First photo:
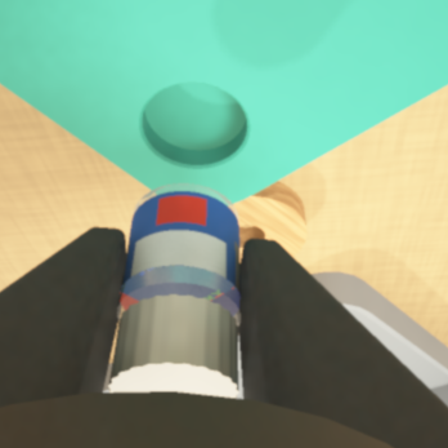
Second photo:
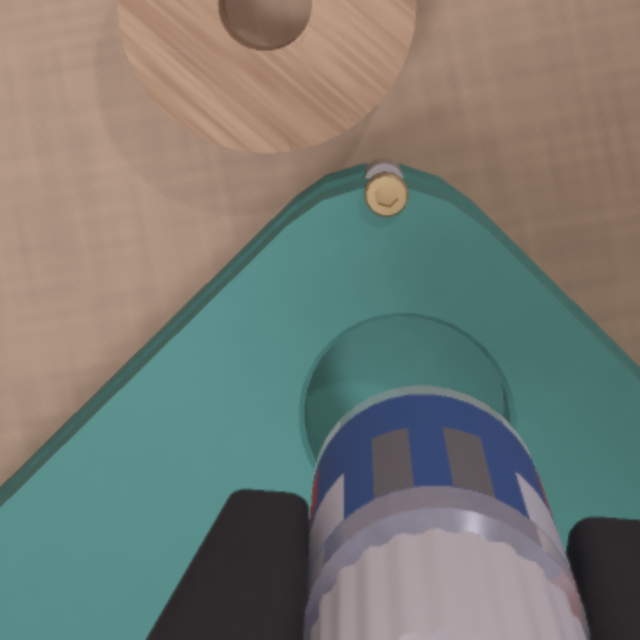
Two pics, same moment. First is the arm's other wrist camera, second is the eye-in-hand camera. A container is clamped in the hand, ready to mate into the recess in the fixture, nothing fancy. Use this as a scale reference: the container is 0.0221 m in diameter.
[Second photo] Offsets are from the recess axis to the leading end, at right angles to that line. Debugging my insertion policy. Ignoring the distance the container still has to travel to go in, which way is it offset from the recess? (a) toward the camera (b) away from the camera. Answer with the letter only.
a

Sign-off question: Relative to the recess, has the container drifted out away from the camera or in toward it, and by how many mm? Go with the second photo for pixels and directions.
In toward the camera, 2.9 mm

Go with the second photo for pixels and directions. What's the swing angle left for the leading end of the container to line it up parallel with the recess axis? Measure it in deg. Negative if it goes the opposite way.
0

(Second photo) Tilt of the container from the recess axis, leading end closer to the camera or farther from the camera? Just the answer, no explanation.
Closer
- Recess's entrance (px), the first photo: (194, 129)
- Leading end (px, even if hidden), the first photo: (186, 214)
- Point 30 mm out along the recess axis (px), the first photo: (188, 229)
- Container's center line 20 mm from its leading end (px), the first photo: (181, 294)
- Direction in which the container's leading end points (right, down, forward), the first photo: [0.00, -0.76, 0.65]
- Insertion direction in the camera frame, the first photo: [0.00, -0.79, 0.62]
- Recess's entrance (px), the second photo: (406, 419)
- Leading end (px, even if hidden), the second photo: (424, 485)
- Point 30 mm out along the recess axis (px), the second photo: (422, 547)
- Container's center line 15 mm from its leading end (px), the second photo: (435, 571)
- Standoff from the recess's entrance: 23.7 mm
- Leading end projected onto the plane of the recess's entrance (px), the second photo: (411, 395)
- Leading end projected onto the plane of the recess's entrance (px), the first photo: (192, 138)

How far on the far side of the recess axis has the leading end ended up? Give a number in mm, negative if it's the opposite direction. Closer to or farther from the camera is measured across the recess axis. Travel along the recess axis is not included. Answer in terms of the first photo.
3.0

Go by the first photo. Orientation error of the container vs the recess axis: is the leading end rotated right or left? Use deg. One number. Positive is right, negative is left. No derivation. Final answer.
0
